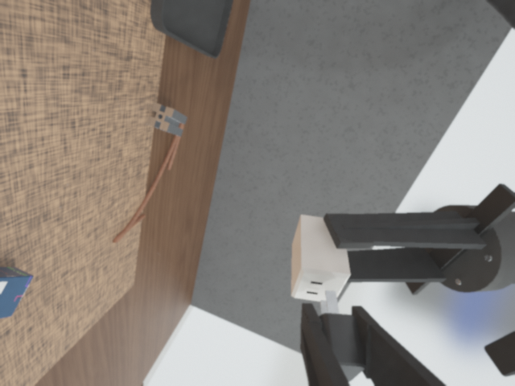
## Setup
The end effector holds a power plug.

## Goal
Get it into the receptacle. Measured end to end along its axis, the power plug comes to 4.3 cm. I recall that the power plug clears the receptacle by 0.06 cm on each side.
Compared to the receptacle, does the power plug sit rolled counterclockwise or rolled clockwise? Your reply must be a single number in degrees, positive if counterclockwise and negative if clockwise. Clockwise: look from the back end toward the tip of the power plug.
+1
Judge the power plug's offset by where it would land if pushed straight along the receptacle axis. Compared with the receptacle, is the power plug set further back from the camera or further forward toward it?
Further forward
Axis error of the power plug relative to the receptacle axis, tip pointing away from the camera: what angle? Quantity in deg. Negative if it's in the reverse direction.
-2
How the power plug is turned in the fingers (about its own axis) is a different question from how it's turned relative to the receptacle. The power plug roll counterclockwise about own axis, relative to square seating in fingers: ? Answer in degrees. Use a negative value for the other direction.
-4
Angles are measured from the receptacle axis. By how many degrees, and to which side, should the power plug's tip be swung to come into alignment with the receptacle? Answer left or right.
3 degrees, right
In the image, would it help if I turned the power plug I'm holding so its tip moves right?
Yes
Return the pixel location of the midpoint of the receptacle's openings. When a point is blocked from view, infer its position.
(314, 288)
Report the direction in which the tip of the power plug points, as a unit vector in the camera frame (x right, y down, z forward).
[0.04, -0.69, 0.73]
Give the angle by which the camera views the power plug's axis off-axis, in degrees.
63°
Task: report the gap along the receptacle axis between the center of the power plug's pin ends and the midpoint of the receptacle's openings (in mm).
6.9 mm
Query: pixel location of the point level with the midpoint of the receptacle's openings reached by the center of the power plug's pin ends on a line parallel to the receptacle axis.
(326, 285)
